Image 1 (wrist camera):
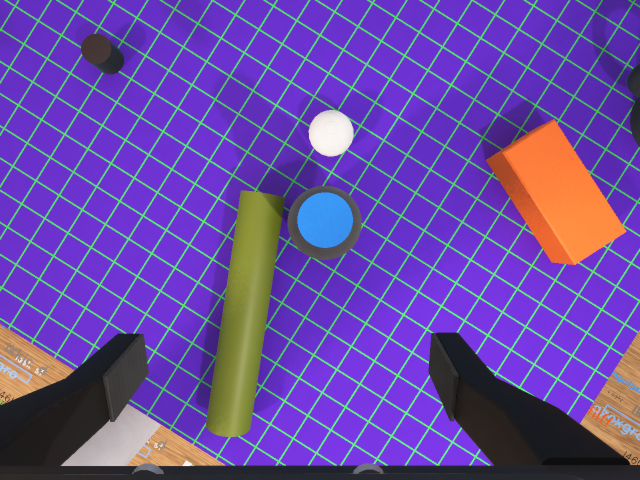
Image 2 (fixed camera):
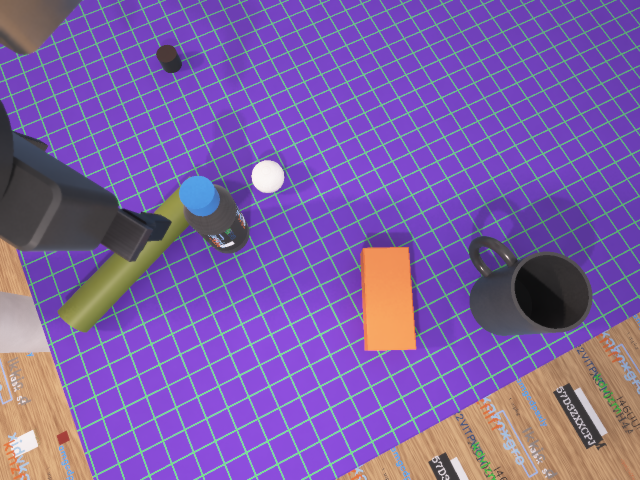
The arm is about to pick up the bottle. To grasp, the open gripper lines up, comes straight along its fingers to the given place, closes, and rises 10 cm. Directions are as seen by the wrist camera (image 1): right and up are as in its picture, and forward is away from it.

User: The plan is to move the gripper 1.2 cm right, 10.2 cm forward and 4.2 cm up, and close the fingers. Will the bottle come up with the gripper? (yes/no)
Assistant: yes
